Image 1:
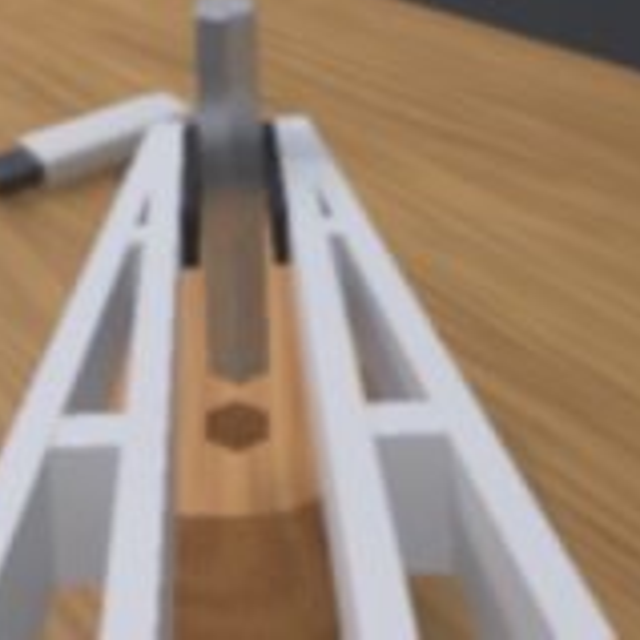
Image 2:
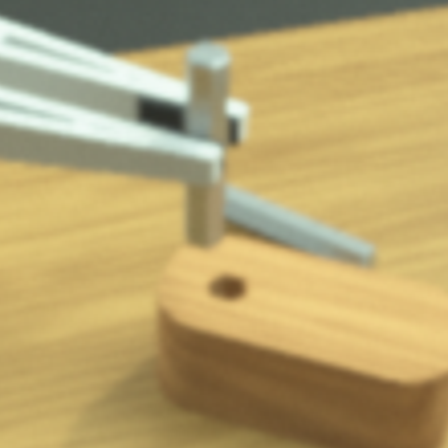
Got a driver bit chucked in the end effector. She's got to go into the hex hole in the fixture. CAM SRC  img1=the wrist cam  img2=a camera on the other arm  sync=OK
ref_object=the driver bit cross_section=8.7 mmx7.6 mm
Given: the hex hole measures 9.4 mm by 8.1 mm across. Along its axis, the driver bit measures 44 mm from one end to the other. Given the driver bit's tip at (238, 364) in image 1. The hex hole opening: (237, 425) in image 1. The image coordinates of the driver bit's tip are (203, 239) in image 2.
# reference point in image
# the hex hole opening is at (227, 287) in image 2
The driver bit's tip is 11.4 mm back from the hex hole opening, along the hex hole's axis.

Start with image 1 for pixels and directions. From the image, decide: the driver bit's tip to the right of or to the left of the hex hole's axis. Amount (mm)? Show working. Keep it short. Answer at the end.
Lower end at (238, 364), hex hole at (237, 425)
Gap along the axis ≈ 11.4 mm
Pushed straight in, it lands at (242, 457)
Its miss has a component of 4.0 px to the right
Scale that way ≈ 8.07 px/mm
Offset = 4.0 / 8.07 = 0.5 mm
So: 0.5 mm right
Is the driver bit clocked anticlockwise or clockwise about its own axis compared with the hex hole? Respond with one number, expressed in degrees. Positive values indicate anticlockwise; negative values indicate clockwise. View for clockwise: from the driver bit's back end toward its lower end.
+1
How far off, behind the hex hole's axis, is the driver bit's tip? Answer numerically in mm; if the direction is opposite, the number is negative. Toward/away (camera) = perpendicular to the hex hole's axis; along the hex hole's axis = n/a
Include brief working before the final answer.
Image 1: lower end at (238, 364), hex hole at (237, 425)
Image 2: lower end at (203, 239), hex hole at (227, 287)
Let g be the gap along the axis, d the offset away from image 1's camera, and s the offset to the right in image 1
s ≈ 0.5 mm
In image 1 it looks 6.0 mm out along the axis: 0.81 g + 0.59 d = 6.0
In image 2 it looks -5.4 mm across the axis (right is positive): 0.95 d - 0.31 s = -5.4
Solving: g = 11.4 mm, d = -5.5 mm
So: -5.5
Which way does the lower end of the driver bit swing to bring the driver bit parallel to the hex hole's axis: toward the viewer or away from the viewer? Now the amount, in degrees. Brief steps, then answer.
Lower end at (238, 364)
30 mm back along its center line: (229, 118)
If it were straight, that would be at (227, 118)
The difference has a component of 0.1 px toward the viewer
At about 3.63 px/mm, that's 0.1 / 3.63 = 0.0 mm
Its back end leans asin(0.0 / 30) = 0° that way
So: 0°
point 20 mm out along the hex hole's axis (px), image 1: (230, 268)
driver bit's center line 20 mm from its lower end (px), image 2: (205, 158)
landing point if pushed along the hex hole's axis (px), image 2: (201, 282)
